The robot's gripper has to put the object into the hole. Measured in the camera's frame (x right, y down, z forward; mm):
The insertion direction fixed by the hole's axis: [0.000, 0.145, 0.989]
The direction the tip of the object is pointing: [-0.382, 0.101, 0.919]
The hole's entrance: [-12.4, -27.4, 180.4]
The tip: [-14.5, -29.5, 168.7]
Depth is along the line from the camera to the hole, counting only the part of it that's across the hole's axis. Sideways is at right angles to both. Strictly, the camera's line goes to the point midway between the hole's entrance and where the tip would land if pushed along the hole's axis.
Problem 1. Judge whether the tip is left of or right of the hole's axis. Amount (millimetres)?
Left, 1.9 mm
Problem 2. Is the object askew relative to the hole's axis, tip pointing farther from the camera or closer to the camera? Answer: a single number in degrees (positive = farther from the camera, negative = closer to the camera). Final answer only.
8
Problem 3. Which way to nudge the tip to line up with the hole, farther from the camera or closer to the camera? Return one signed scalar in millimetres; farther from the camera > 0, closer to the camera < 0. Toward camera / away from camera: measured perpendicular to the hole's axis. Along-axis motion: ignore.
-0.9
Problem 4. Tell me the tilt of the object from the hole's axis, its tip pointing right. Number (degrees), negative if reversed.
-21
